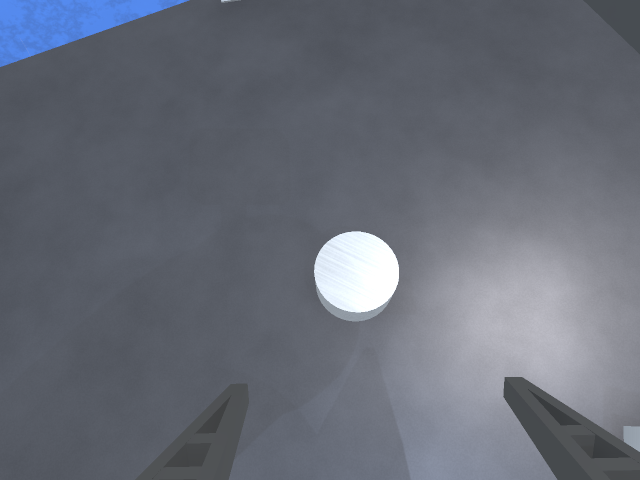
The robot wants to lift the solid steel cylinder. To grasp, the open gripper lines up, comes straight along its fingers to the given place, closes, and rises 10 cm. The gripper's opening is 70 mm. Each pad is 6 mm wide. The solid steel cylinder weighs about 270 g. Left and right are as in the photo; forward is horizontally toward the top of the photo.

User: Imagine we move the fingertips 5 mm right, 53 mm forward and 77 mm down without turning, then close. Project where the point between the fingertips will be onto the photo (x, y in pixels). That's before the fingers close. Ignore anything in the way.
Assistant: [365, 283]

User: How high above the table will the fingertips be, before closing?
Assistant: 33 mm

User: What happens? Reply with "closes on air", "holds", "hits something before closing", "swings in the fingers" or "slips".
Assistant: closes on air

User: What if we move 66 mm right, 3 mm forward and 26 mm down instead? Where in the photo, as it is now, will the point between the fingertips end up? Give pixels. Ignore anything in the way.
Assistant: [568, 383]
